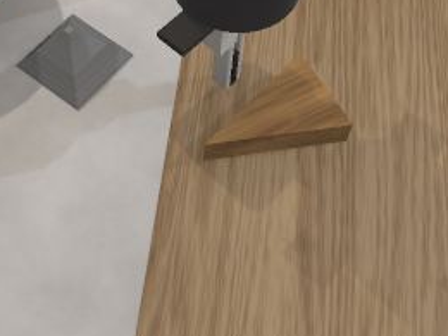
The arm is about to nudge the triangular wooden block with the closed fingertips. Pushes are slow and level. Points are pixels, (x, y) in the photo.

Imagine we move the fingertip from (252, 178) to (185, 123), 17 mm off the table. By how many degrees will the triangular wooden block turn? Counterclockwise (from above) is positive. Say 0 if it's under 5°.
-21
